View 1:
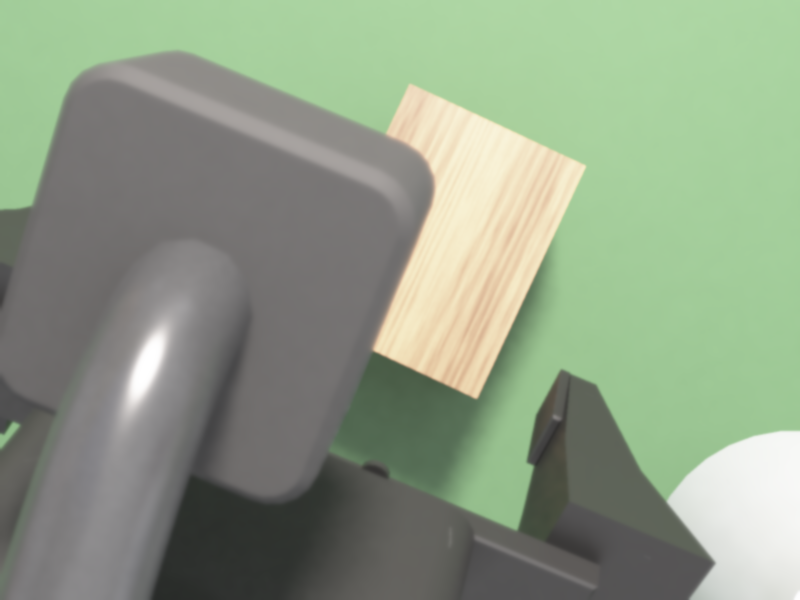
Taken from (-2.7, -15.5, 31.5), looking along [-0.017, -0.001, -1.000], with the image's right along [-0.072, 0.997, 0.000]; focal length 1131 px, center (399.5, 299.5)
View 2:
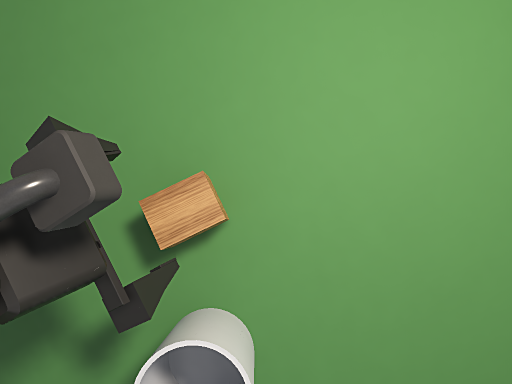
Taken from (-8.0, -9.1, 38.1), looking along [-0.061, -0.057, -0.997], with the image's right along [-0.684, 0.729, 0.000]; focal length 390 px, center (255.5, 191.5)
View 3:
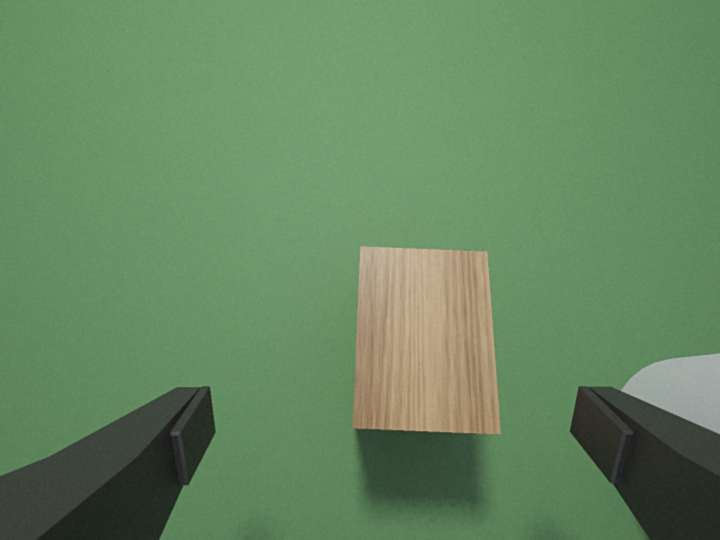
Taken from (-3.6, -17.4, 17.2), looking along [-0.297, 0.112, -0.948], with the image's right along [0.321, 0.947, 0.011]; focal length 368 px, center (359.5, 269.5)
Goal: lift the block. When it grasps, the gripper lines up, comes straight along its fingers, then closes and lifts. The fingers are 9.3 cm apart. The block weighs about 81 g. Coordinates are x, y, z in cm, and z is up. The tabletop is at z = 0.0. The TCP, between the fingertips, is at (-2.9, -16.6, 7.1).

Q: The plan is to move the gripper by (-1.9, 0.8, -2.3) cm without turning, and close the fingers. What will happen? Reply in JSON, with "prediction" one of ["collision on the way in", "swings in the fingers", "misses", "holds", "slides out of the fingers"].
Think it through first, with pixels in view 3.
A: Open fingertips: (250, 340) and (526, 340)
Their height above the table: 4.7 cm
Way in: clear.
The fingers overlap it by 0.7 cm from their tips.
Width at the pads: 4.5 cm
Once gripped, the pads press on it head-on.
Weight: about 81 g
Center of mass: (414, 342)
The pads can hold that.
Answer: {"prediction": "holds"}
